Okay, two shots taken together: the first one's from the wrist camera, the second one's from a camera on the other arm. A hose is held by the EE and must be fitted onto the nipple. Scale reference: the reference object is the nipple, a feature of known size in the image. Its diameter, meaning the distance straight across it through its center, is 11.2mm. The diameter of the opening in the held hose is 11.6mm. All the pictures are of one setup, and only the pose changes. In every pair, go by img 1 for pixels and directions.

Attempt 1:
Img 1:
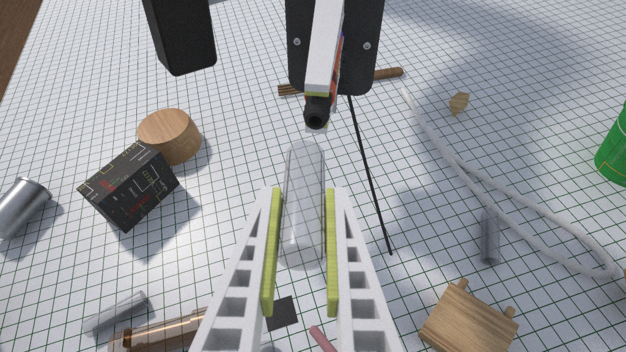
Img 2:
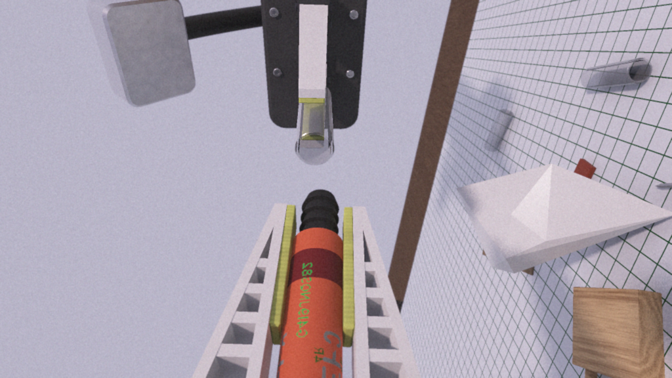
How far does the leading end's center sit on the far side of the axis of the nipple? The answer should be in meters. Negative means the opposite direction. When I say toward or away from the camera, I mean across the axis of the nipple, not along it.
-0.0031
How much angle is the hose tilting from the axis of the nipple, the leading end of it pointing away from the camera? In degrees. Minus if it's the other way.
4
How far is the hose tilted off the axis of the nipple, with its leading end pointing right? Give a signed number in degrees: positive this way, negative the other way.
-5
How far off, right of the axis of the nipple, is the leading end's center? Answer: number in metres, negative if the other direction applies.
-0.0014
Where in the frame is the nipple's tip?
(315, 121)
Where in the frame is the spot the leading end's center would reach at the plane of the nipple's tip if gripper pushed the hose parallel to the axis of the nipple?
(313, 114)
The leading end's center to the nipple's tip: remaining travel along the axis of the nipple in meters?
0.0237 m

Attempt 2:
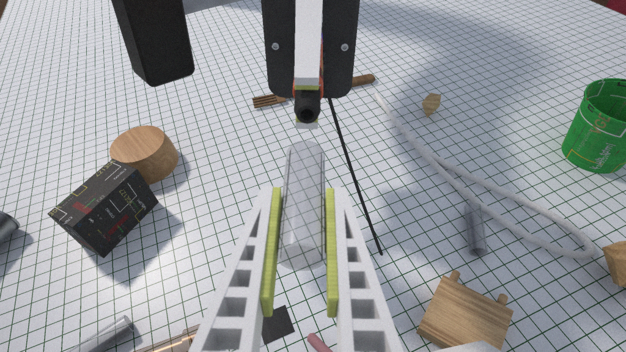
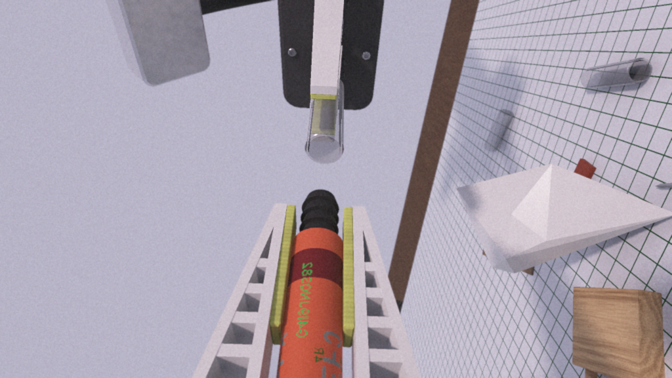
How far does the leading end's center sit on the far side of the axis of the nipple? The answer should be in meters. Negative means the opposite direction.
0.0000
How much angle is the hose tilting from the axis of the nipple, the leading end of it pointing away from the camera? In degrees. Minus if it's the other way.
0
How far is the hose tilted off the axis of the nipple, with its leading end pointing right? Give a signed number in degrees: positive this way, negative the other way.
0
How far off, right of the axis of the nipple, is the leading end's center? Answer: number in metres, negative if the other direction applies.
0.0000
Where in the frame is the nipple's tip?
(307, 114)
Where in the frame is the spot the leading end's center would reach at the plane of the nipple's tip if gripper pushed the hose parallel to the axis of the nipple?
(307, 114)
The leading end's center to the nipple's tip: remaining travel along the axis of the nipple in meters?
0.0250 m

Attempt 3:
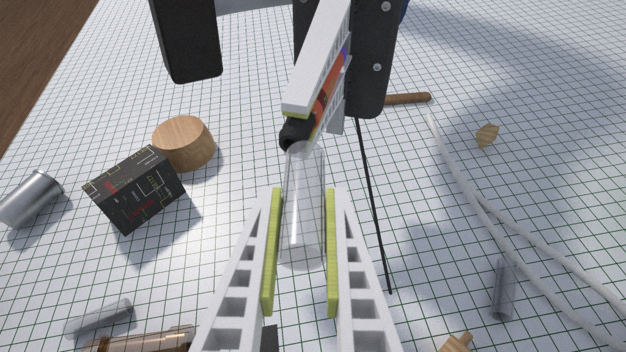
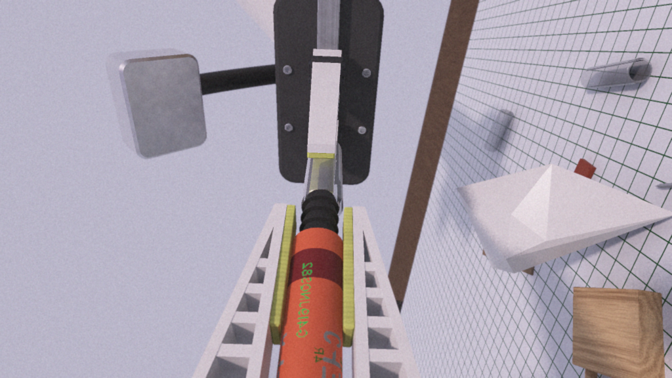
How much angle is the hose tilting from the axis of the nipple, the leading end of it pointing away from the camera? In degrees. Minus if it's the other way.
5
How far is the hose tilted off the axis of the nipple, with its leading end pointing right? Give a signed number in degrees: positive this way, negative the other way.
-13
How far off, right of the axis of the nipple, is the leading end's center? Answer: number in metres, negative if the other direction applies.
0.0067
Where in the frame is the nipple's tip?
(289, 144)
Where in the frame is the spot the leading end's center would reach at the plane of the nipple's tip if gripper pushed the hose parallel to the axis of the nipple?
(308, 148)
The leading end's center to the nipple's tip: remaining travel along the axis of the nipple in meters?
0.0037 m
